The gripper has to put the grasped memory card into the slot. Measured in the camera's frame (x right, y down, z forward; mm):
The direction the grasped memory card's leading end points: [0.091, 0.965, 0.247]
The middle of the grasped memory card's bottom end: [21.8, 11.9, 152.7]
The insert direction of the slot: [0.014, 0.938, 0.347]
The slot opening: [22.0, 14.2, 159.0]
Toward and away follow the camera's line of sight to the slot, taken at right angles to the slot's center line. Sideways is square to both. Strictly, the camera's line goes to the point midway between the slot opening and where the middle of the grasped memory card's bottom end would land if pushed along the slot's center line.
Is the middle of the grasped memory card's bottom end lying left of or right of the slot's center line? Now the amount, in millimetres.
right, 1 mm
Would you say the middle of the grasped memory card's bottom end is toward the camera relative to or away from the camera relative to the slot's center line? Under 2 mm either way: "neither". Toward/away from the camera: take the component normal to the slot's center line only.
toward
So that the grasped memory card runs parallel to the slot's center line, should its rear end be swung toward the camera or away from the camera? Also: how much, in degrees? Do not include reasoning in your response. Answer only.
toward, 5 degrees
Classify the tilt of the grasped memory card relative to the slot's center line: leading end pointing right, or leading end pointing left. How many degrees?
right, 5 degrees
